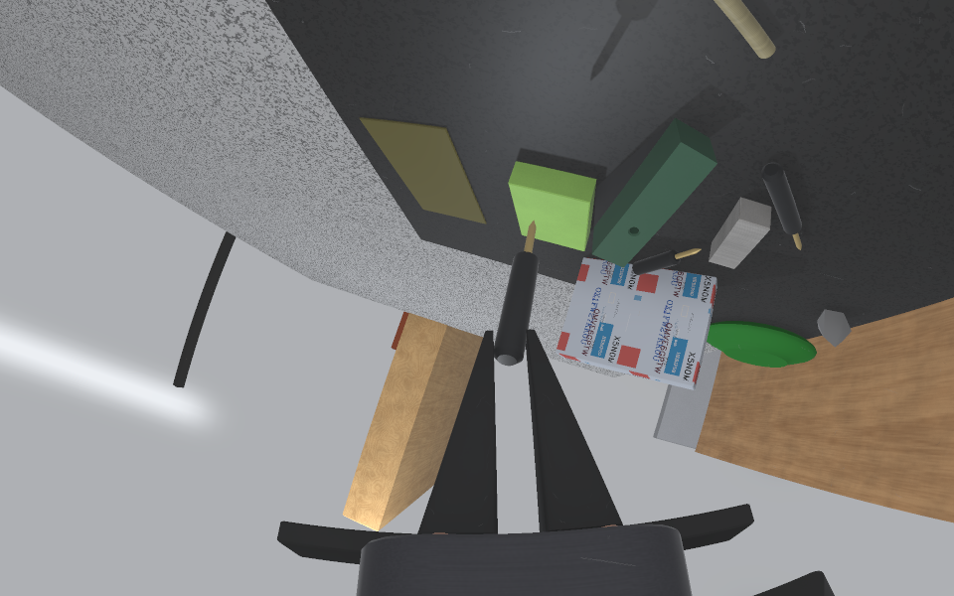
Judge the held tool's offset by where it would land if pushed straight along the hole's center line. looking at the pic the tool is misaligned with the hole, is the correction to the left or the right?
to the right
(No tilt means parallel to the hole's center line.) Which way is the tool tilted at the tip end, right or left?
Left
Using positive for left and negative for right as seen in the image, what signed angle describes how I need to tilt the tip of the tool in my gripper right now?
-2°
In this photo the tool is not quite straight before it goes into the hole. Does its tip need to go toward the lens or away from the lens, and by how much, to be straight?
Toward the lens, 6°
